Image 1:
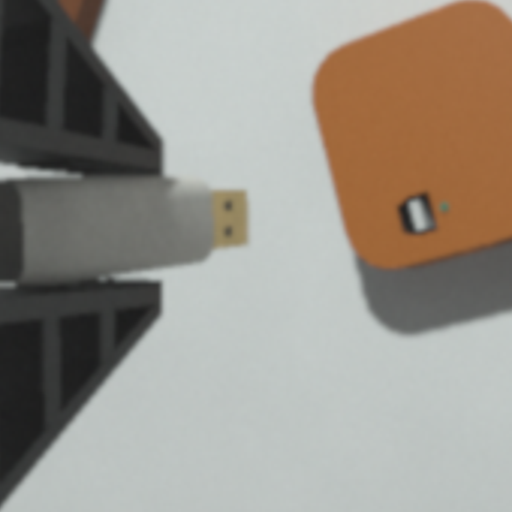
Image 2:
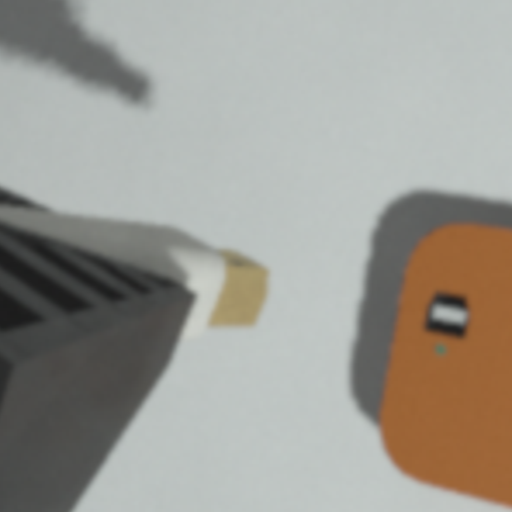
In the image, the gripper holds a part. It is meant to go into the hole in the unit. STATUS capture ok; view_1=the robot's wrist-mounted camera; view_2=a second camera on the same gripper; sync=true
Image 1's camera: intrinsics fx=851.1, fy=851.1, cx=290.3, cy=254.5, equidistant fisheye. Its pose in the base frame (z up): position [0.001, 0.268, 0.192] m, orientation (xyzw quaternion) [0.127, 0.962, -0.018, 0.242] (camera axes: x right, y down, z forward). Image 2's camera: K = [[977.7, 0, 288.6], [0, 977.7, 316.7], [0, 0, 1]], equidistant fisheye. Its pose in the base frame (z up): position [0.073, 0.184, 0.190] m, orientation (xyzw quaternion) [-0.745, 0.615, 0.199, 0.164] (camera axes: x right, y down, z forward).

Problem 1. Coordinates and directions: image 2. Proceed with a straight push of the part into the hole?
Not yet. Tilt the part's tail end 3° closer to the camera, pivoting on its tip. Twist it 16° counterclockwise, as seen from its tail end. Move the part 3.4 mm down in the image. Then slide it straight in.
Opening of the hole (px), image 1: (416, 215)
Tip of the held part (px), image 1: (227, 217)
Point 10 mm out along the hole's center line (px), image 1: (400, 214)
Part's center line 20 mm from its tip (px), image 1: (143, 222)
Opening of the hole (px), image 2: (447, 314)
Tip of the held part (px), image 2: (242, 286)
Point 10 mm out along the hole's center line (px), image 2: (428, 314)
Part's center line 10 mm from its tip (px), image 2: (192, 283)
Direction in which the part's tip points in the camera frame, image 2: [0.54, 0.00, 0.84]
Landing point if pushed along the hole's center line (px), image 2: (448, 296)
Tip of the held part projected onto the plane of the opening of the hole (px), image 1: (403, 221)

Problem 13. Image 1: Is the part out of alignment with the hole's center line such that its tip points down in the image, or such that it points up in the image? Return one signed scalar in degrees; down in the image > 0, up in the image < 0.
-2

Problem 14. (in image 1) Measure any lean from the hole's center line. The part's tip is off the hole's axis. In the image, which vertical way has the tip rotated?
Up
